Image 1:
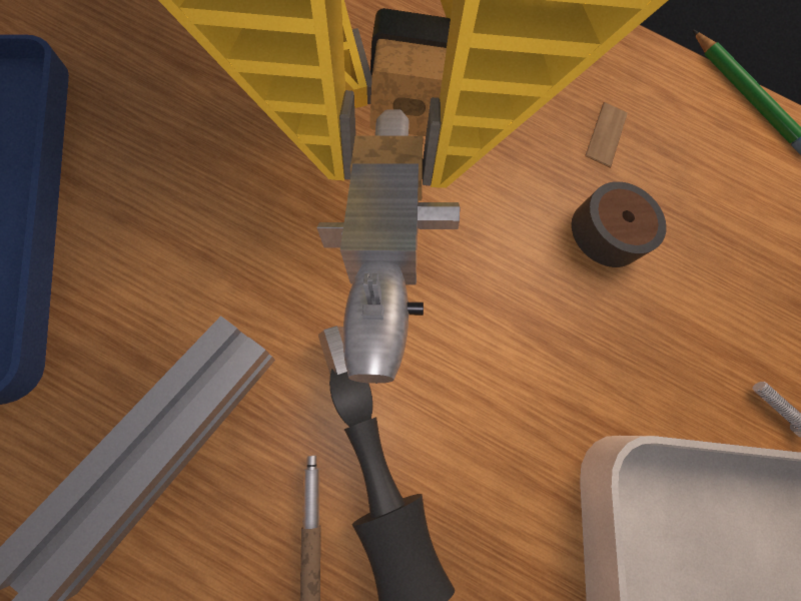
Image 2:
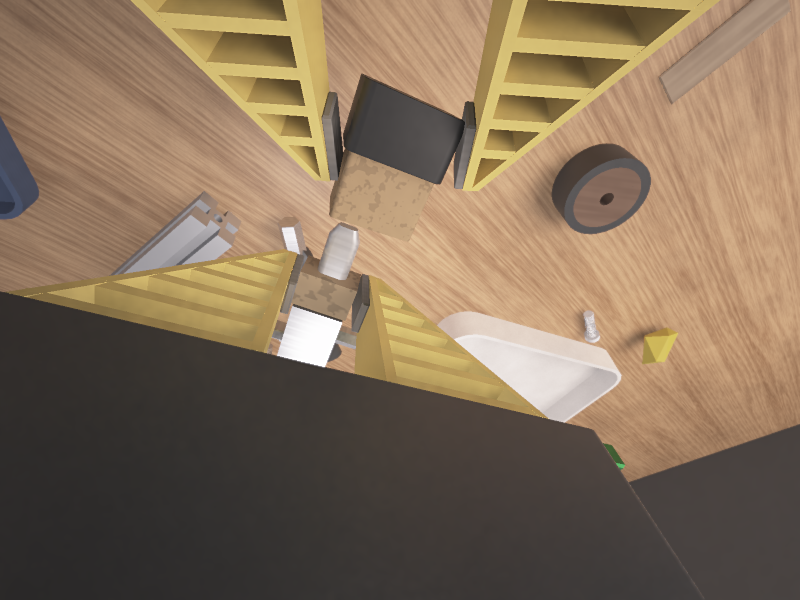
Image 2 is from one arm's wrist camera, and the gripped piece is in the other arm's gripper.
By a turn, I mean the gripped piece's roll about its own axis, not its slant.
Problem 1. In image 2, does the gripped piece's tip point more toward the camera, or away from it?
toward

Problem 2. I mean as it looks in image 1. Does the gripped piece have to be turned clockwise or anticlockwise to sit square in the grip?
clockwise
